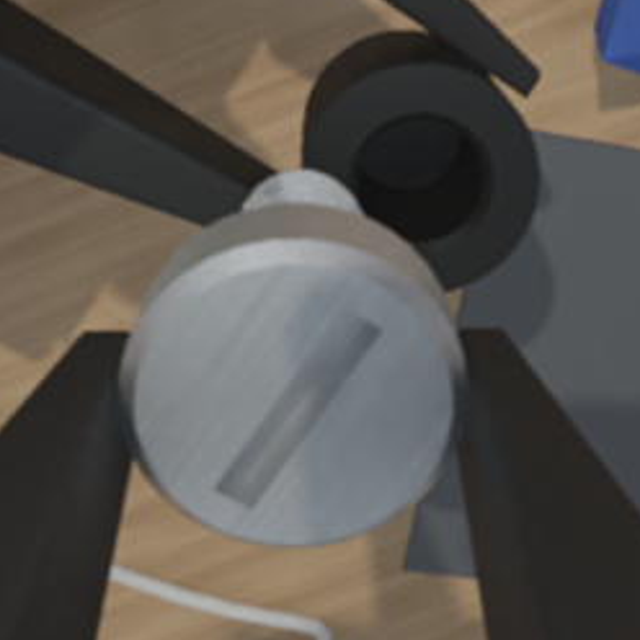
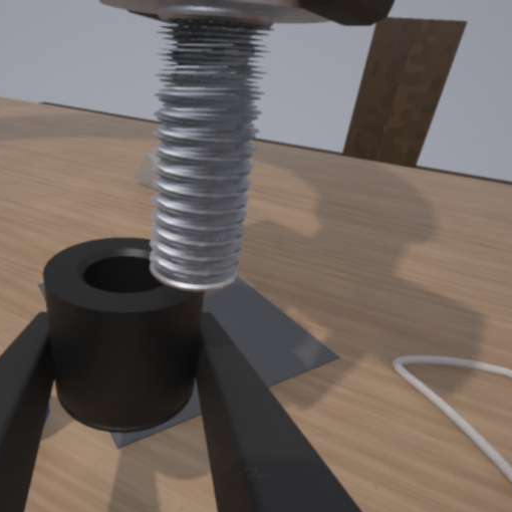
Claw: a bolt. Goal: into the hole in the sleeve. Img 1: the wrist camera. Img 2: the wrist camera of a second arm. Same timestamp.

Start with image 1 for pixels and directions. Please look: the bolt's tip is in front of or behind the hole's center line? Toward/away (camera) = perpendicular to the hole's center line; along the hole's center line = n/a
Behind
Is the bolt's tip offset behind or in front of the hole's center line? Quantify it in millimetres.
1.7 mm behind
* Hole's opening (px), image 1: [421, 184]
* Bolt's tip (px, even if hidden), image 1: [302, 225]
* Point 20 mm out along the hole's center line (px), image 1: [437, 233]
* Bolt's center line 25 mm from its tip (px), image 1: [300, 299]
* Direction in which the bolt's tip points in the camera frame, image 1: [-0.12, -0.36, 0.92]
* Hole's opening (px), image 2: [126, 268]
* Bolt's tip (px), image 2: [193, 271]
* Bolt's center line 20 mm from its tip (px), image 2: [203, 156]
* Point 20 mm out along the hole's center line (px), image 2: [126, 170]
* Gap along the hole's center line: 5.4 mm
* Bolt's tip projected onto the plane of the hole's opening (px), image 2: [190, 297]
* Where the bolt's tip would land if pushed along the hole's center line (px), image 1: [303, 212]
